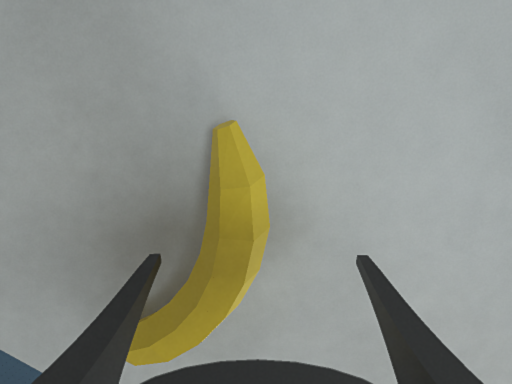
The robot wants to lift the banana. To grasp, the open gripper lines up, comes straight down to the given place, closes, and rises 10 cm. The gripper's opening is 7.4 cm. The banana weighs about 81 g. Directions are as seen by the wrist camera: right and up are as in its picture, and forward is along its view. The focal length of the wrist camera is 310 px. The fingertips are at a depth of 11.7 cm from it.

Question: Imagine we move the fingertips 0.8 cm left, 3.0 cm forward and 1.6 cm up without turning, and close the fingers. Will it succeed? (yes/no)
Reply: yes
